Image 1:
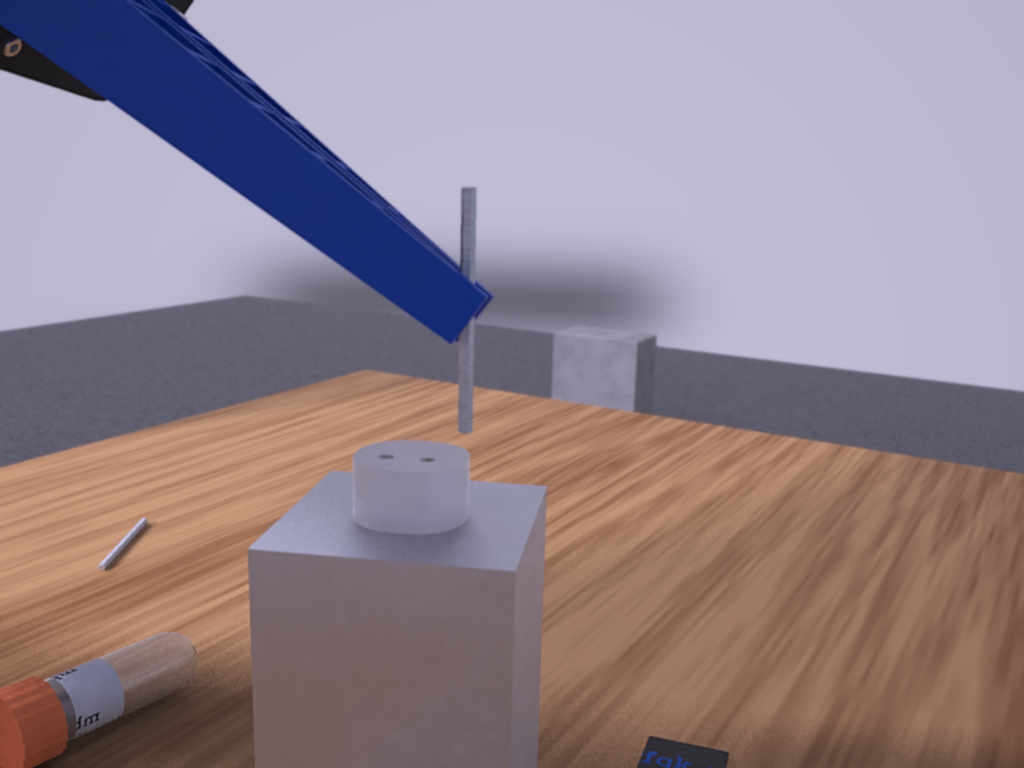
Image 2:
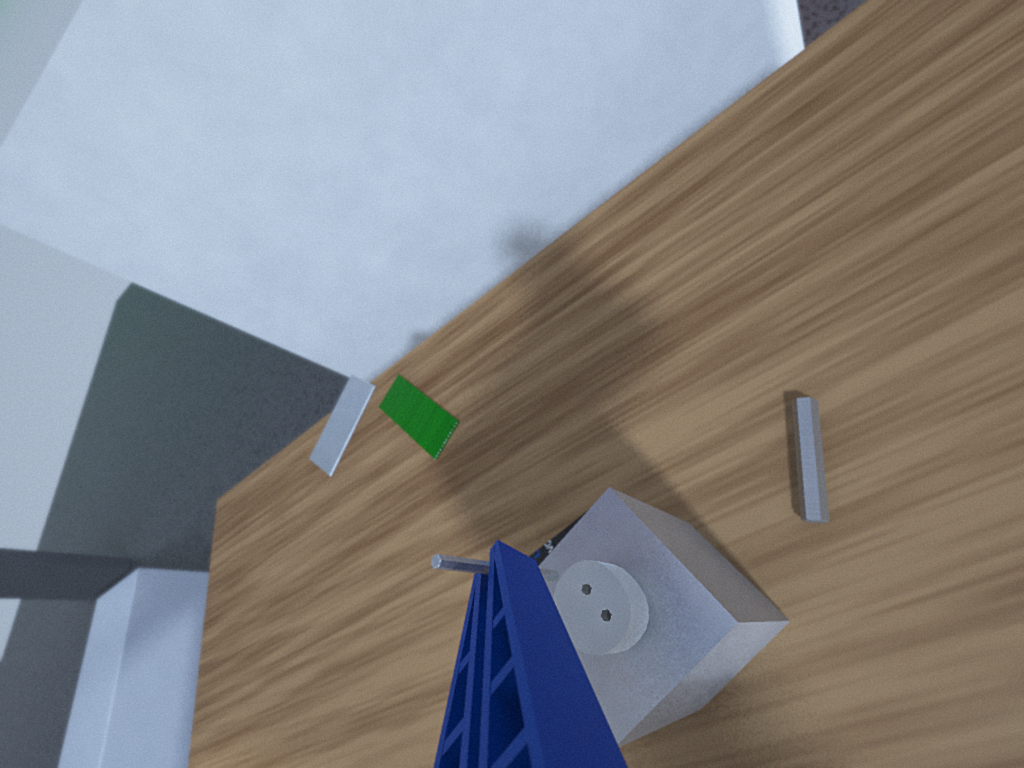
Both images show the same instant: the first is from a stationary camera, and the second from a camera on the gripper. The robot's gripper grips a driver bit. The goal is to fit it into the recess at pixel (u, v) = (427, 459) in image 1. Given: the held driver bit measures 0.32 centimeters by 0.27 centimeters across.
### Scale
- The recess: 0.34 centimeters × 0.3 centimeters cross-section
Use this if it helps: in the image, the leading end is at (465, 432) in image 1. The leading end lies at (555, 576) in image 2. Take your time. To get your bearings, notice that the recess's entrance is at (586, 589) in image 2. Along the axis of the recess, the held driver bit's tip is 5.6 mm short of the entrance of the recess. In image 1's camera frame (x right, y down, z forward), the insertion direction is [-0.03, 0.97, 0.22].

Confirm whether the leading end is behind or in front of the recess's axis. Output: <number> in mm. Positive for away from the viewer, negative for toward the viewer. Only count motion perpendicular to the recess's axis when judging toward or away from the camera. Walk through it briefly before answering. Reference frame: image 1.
Image 1: leading end at (465, 432), recess at (427, 459)
Image 2: leading end at (555, 576), recess at (586, 589)
Let g be the gap along the axis, d the offset away from image 1's camera, and s the offset to the right in image 1
s ≈ 7.8 mm
In image 1 it looks 5.8 mm out along the axis: 0.96 g + 0.29 d - 0.01 s = 5.8
In image 2 it looks -2.9 mm across the axis (down is positive): 0.84 d - 0.54 s = -2.9
Solving: g = 5.7 mm, d = 1.6 mm
Answer: 1.6
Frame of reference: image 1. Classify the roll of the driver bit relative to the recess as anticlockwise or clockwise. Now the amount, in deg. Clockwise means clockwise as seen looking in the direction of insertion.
0 degrees
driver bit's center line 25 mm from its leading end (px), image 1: (467, 315)
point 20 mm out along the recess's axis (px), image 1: (428, 366)
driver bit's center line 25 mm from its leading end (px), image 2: (505, 569)
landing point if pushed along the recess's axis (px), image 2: (564, 577)
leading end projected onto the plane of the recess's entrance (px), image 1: (464, 457)
